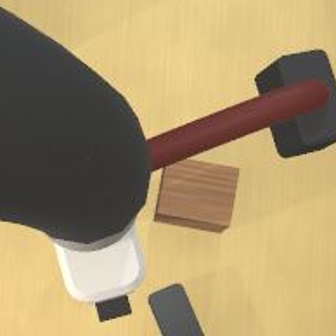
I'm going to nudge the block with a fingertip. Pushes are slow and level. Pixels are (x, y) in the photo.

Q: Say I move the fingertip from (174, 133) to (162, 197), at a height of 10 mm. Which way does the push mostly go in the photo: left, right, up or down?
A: down

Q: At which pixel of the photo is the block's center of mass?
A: (194, 195)

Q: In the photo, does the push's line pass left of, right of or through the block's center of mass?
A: Left of it

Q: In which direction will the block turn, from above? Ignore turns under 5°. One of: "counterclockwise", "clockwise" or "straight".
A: counterclockwise
